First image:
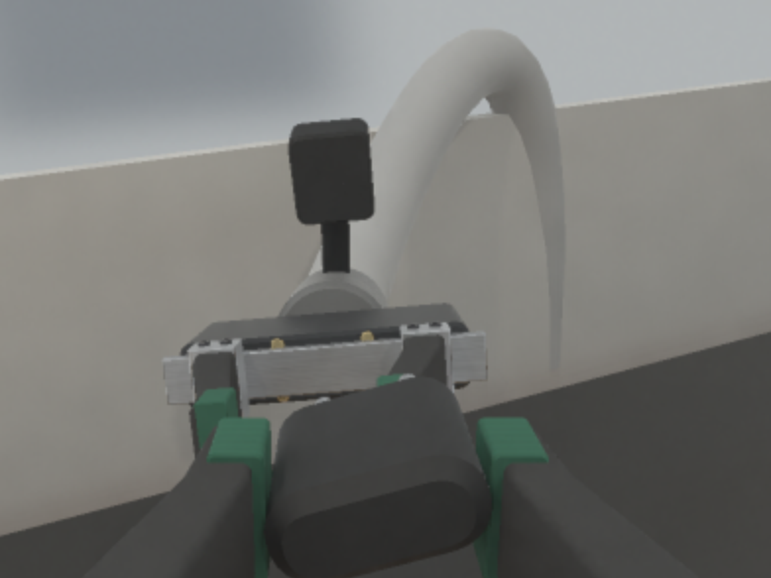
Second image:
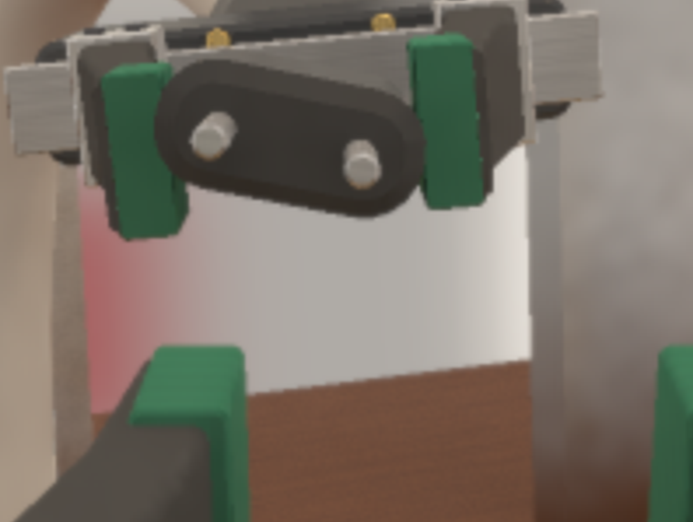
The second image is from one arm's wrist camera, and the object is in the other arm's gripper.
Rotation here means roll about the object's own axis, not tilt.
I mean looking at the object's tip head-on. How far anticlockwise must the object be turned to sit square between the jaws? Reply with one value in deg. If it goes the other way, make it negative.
16.6

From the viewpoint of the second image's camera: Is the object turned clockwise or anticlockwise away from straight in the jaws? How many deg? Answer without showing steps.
clockwise, 16.6°

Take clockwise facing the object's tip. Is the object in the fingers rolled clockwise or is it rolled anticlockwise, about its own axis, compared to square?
clockwise

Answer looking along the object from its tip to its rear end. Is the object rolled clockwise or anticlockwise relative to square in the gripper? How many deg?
clockwise, 16.6°
